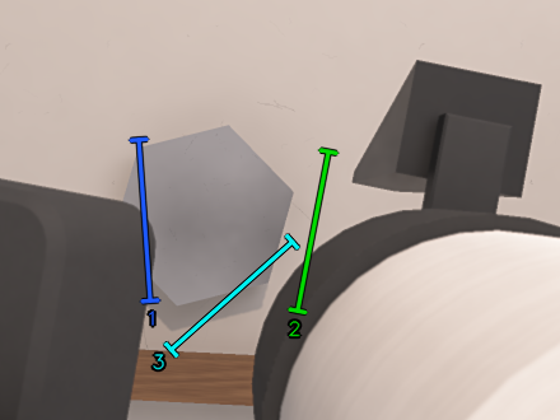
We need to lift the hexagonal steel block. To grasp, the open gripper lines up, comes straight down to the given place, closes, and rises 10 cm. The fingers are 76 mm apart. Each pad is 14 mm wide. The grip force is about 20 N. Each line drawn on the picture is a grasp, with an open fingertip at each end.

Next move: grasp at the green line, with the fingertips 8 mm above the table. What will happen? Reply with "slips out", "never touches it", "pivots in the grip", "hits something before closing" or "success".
never touches it
